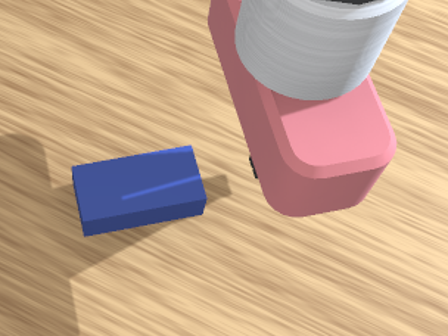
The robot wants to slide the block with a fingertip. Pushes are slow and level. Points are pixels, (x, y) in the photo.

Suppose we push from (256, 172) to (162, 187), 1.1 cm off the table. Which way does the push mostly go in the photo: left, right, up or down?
left

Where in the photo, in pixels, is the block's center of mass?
(137, 190)

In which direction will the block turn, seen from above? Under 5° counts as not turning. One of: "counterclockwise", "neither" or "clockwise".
neither
